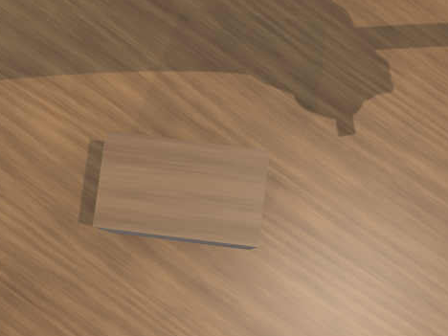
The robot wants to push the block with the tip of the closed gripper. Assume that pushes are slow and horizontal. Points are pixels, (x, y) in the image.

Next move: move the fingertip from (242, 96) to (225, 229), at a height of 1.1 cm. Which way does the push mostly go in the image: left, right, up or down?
down

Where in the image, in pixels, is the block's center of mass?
(183, 195)

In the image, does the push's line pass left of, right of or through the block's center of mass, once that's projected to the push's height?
Right of it

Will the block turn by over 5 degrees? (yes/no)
yes
